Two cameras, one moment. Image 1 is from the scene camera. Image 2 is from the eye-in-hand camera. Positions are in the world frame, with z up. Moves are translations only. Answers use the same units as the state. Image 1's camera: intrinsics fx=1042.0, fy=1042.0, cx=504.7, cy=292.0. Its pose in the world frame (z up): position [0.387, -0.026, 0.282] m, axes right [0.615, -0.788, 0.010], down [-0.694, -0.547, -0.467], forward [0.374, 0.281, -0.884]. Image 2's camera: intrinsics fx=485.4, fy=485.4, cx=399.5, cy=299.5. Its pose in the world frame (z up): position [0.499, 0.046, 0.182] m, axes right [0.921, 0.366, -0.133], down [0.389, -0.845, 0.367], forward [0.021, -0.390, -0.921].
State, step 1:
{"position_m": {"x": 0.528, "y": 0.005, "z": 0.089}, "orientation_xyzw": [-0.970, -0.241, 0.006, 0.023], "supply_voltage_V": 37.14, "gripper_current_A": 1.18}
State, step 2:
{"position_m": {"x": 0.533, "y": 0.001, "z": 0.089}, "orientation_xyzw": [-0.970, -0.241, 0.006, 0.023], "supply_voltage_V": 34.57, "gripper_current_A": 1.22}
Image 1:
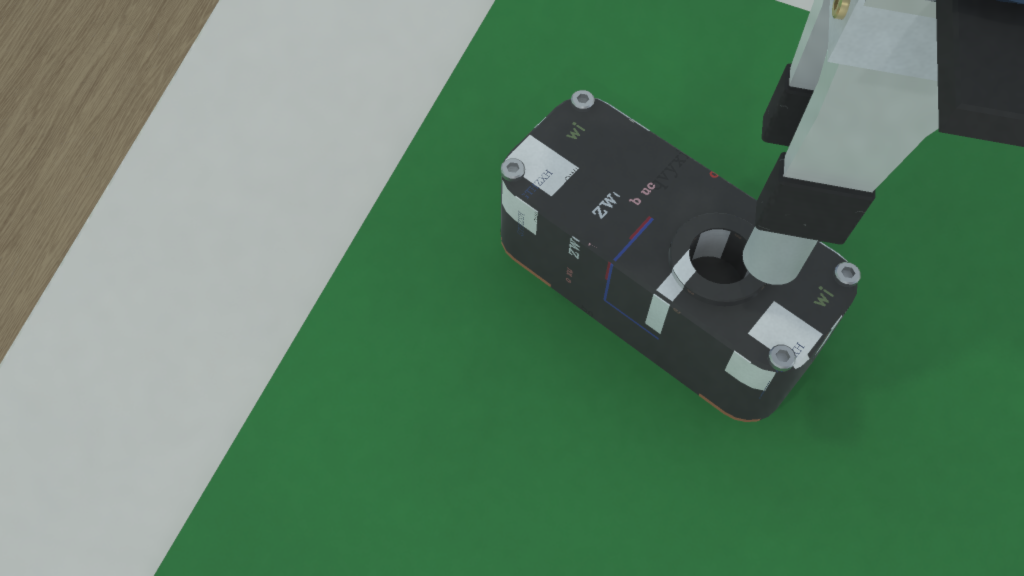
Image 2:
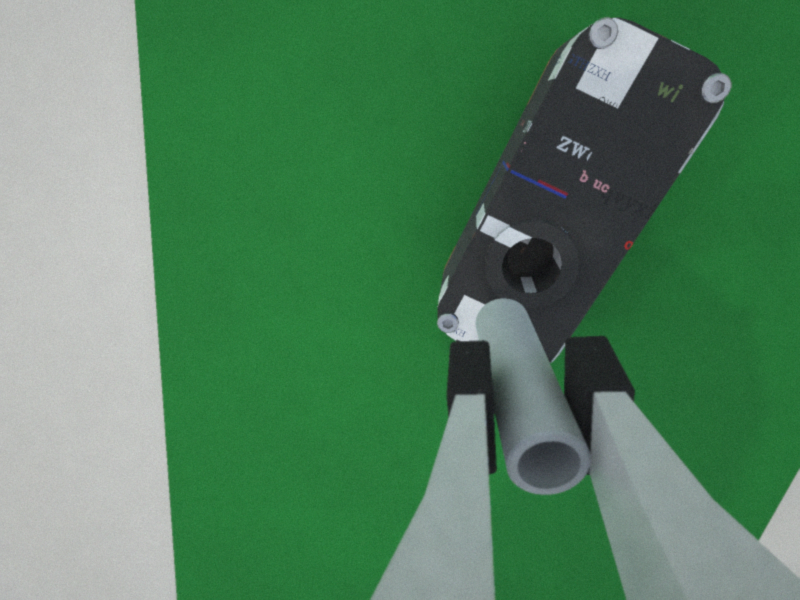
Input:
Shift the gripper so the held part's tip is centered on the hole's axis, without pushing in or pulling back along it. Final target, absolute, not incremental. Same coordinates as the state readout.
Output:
{"x": 0.537, "y": 0.014, "z": 0.089}

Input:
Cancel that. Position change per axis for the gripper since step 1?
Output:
{"x": 0.005, "y": -0.004, "z": 0.000}

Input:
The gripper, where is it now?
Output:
{"x": 0.533, "y": 0.001, "z": 0.089}

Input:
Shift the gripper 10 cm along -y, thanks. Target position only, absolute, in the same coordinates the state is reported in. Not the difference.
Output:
{"x": 0.533, "y": -0.099, "z": 0.089}
